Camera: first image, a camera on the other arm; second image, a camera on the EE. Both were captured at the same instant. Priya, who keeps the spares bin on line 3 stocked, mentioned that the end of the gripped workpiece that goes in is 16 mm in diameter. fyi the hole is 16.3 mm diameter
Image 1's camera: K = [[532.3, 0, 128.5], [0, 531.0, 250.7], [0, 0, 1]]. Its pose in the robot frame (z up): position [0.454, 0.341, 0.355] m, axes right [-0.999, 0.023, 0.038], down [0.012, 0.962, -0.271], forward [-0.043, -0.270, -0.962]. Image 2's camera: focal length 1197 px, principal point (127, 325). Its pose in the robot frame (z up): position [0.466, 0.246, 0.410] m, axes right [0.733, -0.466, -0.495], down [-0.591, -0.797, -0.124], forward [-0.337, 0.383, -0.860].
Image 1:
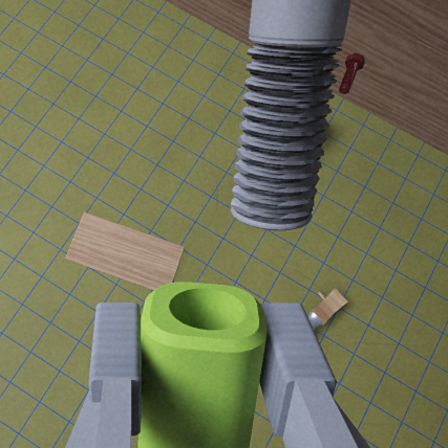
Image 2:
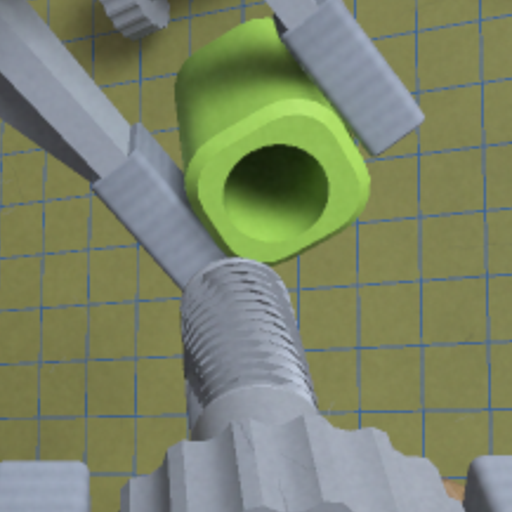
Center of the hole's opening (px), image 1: (207, 307)
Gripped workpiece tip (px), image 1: (270, 215)
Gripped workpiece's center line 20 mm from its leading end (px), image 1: (284, 112)
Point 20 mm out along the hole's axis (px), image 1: (214, 222)
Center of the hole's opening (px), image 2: (275, 194)
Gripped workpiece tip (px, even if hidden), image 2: (234, 304)
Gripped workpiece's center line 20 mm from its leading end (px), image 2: (247, 381)
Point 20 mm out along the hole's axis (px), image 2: (292, 252)
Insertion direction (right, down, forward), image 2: [-0.01, -0.50, 0.86]
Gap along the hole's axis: 21.4 mm
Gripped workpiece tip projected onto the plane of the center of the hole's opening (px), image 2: (222, 238)
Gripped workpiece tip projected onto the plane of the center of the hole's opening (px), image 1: (257, 306)
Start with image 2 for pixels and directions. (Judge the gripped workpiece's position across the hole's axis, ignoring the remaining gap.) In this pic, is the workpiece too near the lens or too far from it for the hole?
Too far
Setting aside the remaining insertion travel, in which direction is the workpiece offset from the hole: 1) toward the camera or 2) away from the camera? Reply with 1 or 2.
2
